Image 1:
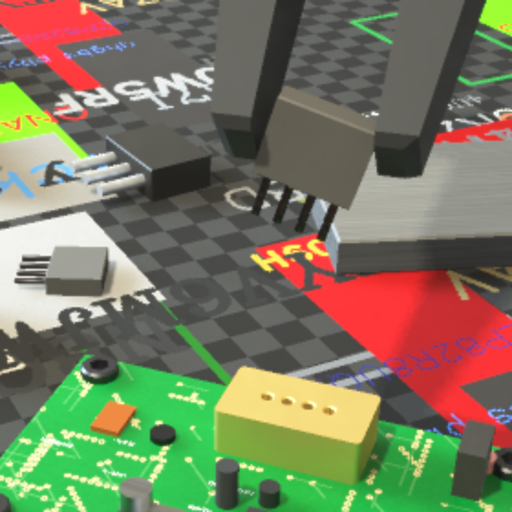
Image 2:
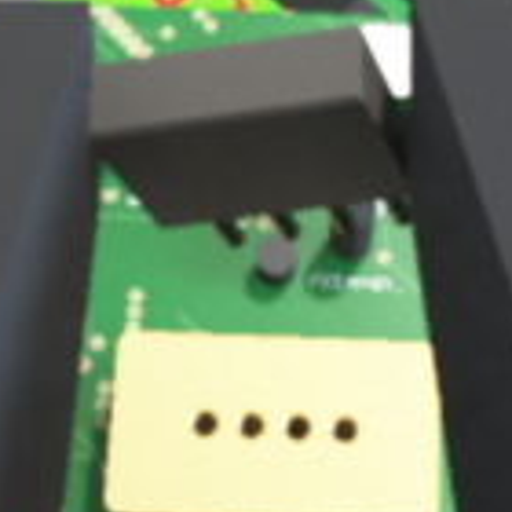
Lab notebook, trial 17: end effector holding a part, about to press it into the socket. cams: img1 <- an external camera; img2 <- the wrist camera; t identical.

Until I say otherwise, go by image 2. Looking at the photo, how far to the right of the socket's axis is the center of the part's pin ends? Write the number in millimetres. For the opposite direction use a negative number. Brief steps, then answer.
Tip at (318, 227), socket at (274, 426)
Gap along the axis ≈ 33.3 mm
Pushed straight in, it lands at (309, 398)
Its miss has a component of 33.7 px to the right
Scale that way ≈ 13.27 px/mm
Offset = 33.7 / 13.27 = 2.5 mm
So: 2.5
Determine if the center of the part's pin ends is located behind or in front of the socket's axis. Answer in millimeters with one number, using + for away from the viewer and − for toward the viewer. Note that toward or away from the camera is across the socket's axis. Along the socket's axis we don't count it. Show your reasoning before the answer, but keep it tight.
Image 2: tip at (318, 227), socket at (274, 426)
Image 1: tip at (287, 225), socket at (298, 403)
Let g be the gap along the axis, d the offset away from image 2's camera, and s the offset to the right in image 2
s ≈ 2.5 mm
In image 2 it looks 11.8 mm out along the axis: 0.29 g + 0.96 d - 0.03 s = 11.8
In image 1 it looks 26.2 mm out along the axis: 0.81 g - 0.56 d + 0.15 s = 26.2
Solving: g = 33.4 mm, d = 2.3 mm
So: 2.3
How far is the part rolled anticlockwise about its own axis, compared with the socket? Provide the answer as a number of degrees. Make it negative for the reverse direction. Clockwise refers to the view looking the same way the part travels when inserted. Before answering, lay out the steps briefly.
Across its tip, its midline runs from (225, 239) to (412, 215)
Matched to the socket, that would run from (226, 233) to (412, 221)
So it's rolled about 4° anticlockwise
So: 4
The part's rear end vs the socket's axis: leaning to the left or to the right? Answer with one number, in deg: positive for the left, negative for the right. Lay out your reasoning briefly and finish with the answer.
Tip at (318, 227)
20 mm back along its center line: (221, 81)
If it were straight, that would be at (326, 77)
The difference has a component of 105.3 px to the left
At about 19.3 px/mm, that's 105.3 / 19.3 = 5.5 mm
Its rear end leans asin(5.5 / 20) = 16° that way, so its tip points to the right
So: 16
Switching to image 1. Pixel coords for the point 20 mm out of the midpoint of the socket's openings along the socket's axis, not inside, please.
(304, 298)
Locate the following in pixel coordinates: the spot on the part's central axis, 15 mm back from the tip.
(320, 140)
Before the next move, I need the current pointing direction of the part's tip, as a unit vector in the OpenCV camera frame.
[-0.22, 0.77, 0.59]
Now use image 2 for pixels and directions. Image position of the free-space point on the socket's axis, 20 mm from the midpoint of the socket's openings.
(274, 336)
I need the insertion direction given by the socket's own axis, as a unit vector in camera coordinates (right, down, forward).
[0.00, 0.49, 0.87]
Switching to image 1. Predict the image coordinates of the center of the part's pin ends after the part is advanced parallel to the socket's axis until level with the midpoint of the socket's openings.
(278, 407)
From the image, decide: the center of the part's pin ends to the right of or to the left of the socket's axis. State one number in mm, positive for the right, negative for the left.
-3.0
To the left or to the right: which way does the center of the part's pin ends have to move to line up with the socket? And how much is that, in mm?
3.0 mm right
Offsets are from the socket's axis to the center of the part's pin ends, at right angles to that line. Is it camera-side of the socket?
Yes.
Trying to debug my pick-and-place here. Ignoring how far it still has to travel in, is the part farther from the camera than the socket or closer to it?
Closer
